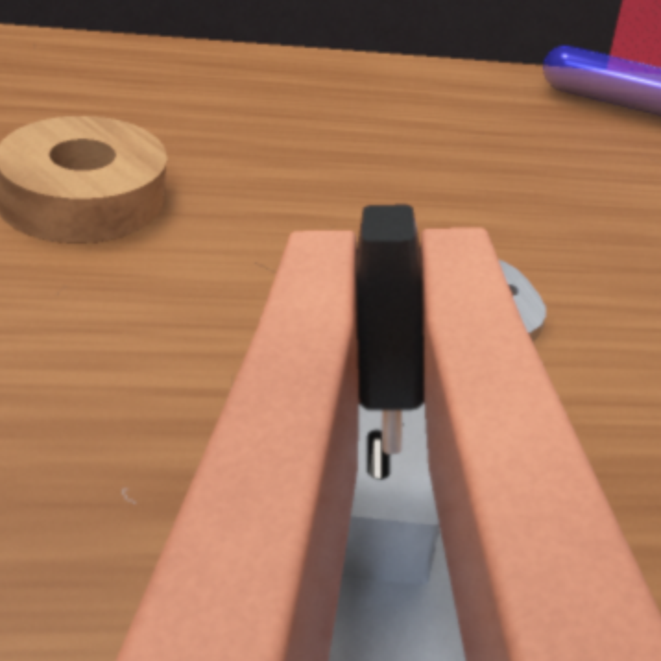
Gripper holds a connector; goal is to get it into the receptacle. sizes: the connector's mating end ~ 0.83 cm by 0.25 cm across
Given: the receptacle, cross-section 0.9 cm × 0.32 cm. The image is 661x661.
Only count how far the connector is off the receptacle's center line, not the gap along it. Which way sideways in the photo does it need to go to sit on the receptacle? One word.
left

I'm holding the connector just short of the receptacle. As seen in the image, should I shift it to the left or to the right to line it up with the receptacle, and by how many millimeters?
To the left, 1.2 mm

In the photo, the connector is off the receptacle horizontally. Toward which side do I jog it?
The left side

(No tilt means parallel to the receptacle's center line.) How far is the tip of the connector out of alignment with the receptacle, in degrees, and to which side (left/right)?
9.3 degrees, right

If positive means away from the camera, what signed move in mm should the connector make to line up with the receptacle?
+8.2 mm

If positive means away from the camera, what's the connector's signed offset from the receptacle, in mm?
-8.2 mm

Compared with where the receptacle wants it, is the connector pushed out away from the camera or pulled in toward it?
Pulled in
